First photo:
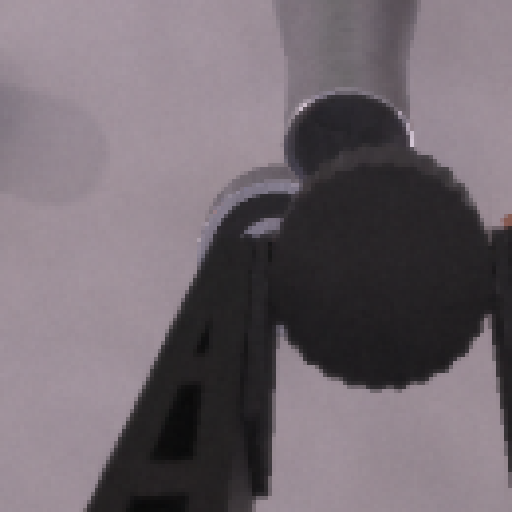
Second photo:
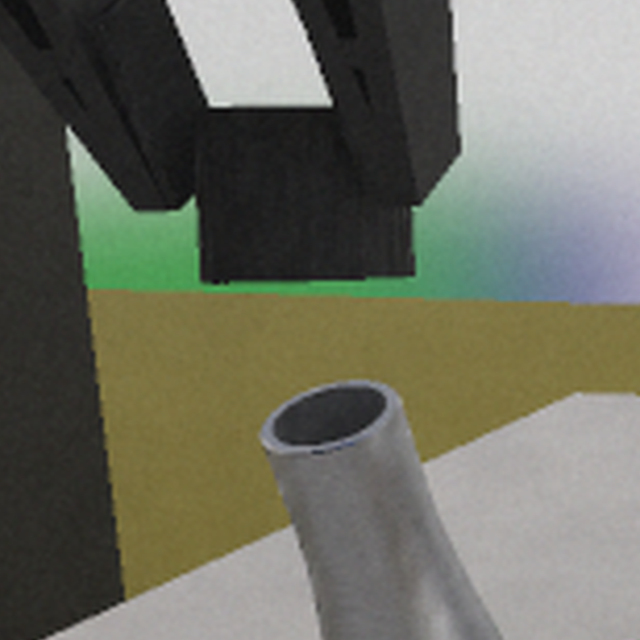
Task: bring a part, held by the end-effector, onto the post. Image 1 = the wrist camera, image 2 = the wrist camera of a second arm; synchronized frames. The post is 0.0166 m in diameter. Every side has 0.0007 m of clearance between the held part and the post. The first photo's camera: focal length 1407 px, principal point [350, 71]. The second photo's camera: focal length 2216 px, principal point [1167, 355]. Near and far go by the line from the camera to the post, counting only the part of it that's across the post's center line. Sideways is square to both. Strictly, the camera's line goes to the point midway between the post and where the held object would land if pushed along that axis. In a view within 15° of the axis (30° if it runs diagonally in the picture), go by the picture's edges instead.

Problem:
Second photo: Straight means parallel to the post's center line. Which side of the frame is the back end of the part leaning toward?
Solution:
Right
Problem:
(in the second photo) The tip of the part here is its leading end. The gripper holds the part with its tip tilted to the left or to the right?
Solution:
The tip is tilted to the left.
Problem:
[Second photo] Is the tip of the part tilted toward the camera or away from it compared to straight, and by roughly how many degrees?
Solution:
Toward the camera, 23.9°
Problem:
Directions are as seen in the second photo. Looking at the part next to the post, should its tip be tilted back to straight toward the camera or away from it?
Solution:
Its tip should be tilted back away from the camera.
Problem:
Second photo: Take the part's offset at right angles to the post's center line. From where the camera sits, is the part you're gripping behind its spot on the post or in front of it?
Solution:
In front
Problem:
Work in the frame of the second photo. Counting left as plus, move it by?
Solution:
2.8 mm
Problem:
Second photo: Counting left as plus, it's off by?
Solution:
-2.8 mm
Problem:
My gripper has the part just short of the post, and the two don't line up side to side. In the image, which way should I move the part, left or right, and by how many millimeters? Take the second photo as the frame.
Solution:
Left, 2.8 mm
